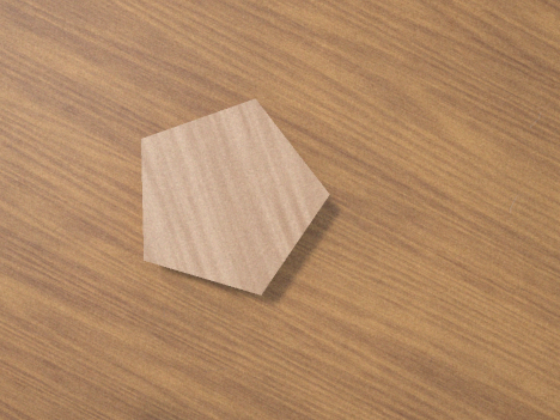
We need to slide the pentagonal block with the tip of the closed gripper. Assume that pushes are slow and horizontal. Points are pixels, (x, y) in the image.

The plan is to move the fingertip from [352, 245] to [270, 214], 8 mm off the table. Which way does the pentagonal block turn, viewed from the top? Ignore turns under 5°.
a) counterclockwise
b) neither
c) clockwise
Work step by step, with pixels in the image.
In the image, it goes mostly left.
The center of mass is at [226, 198].
The push's line passes through the center of mass.
Pushing left, through the center of mass, slides it with almost no turn.
Answer: b
